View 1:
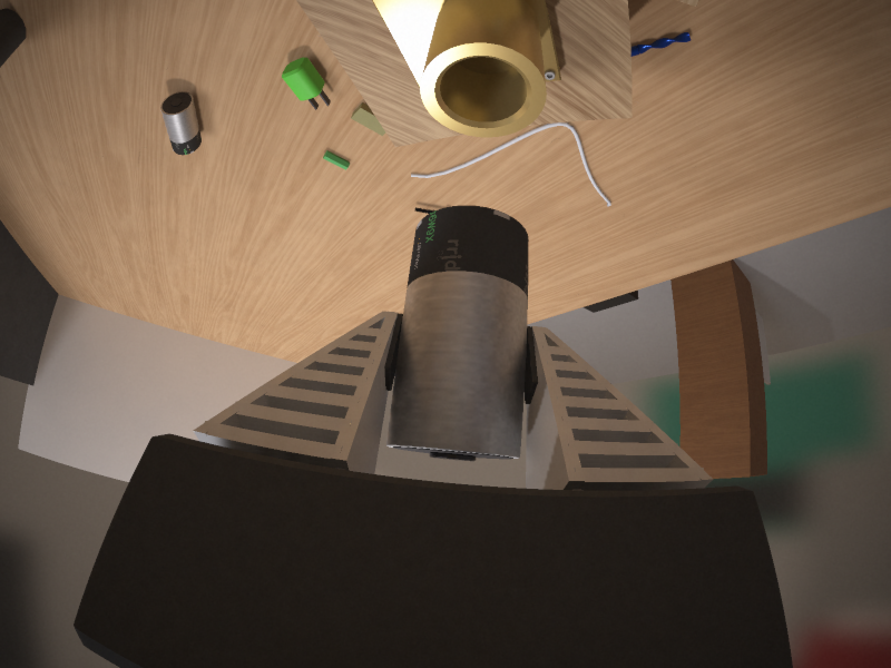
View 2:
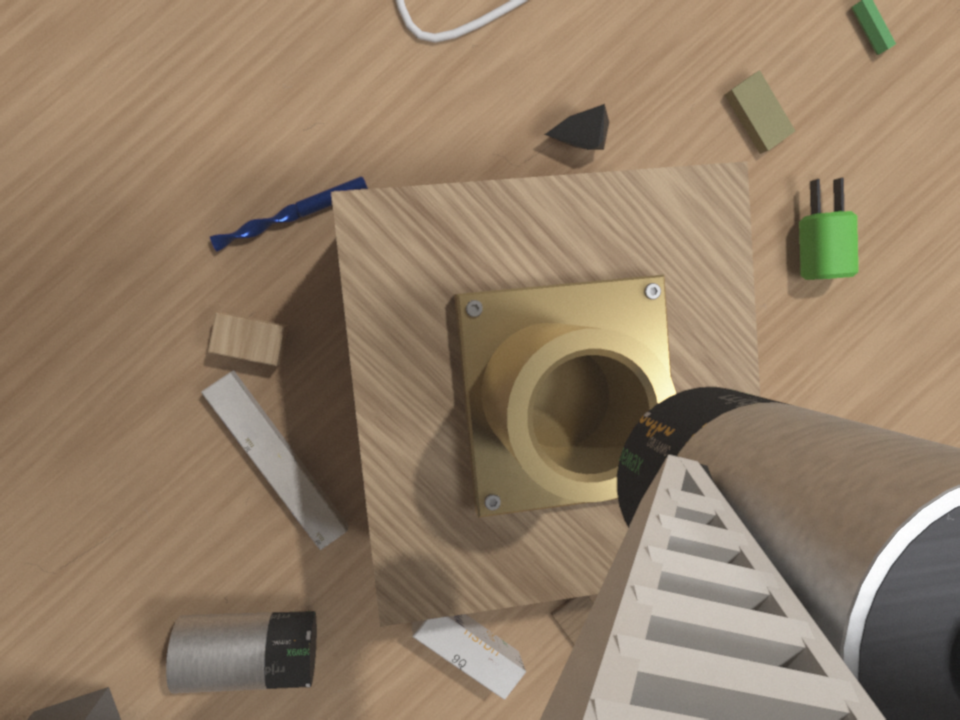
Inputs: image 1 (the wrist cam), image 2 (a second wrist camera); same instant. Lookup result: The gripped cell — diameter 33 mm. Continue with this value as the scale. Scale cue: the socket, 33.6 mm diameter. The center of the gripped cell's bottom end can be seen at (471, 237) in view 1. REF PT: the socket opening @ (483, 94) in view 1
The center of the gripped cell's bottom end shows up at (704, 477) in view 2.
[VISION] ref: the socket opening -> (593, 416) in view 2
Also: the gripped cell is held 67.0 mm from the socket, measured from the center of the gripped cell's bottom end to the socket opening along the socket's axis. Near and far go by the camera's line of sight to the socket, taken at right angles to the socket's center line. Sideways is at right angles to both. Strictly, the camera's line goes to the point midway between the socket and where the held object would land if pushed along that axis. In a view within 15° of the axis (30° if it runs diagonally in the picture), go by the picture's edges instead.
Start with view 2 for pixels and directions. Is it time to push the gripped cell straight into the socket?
Yes. It's lined up and straight, so guide it straight in.
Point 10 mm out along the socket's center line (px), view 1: (481, 110)
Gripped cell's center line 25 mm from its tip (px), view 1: (465, 317)
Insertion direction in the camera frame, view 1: [0.10, -0.94, 0.31]
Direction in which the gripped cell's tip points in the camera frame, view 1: [0.10, -0.94, 0.31]
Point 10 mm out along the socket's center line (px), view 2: (605, 422)
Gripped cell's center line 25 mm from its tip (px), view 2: (784, 522)
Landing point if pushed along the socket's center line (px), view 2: (593, 416)
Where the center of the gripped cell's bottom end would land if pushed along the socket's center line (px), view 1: (483, 94)
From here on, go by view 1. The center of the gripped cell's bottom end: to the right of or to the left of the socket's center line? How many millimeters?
0 mm
